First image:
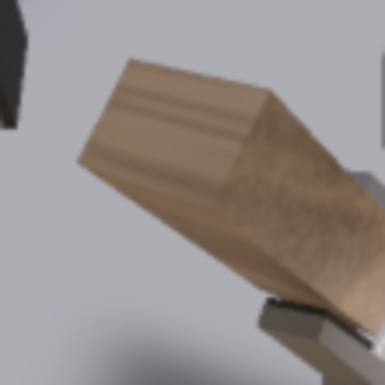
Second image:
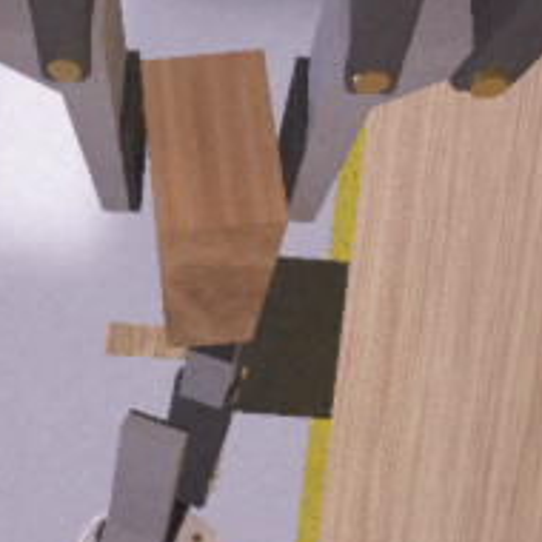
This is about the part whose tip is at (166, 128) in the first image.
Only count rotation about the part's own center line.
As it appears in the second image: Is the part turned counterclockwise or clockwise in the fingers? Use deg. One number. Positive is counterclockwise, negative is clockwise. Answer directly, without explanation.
9

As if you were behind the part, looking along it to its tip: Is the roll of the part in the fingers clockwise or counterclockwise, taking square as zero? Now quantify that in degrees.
Counterclockwise, 9°

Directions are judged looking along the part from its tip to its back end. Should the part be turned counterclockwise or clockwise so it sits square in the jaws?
Counterclockwise
